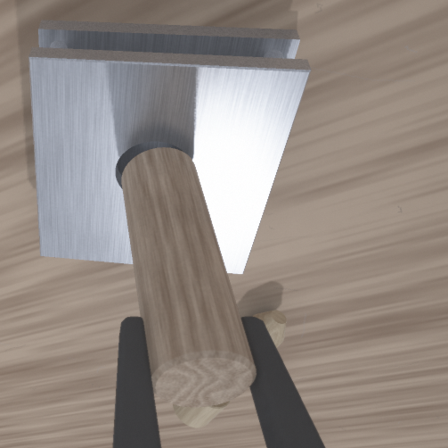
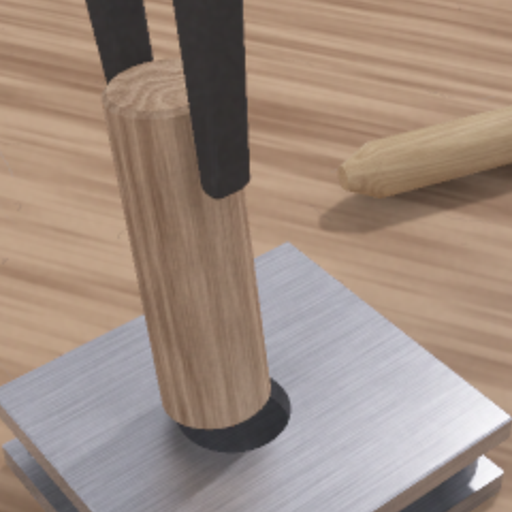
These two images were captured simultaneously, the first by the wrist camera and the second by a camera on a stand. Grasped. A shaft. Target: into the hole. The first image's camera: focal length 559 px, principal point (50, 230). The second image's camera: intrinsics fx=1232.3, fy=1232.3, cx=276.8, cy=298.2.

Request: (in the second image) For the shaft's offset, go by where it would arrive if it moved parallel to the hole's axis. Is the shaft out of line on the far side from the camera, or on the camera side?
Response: On the camera side, 0.8 mm.
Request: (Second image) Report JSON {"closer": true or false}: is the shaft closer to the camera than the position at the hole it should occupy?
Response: {"closer": true}
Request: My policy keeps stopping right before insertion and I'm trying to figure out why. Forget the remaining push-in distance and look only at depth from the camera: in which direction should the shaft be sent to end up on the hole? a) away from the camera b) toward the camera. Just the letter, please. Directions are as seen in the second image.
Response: a
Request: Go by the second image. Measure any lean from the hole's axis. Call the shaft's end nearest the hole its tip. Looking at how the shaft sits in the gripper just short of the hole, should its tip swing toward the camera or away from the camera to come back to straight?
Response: Its tip should swing 6.6° away from the camera.
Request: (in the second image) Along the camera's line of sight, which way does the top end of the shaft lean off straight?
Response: Away from the camera
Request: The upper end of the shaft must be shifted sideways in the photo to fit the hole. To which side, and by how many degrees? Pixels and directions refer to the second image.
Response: Right, 5.0°
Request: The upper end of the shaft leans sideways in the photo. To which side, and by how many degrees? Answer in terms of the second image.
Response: Left, 5.0°
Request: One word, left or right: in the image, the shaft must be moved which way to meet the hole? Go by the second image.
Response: right
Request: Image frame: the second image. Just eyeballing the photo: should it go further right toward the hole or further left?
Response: It should go further right.
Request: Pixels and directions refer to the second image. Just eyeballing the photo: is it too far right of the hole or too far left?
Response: It's too far left.
